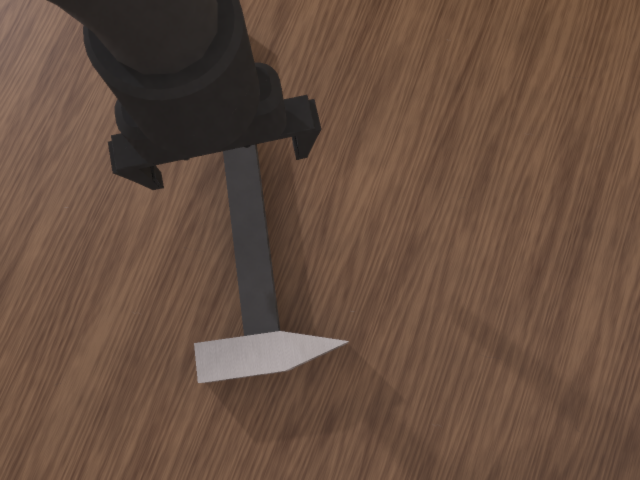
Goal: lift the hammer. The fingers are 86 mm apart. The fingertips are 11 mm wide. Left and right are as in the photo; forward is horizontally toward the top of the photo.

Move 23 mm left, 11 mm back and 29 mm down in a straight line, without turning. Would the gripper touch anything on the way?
No
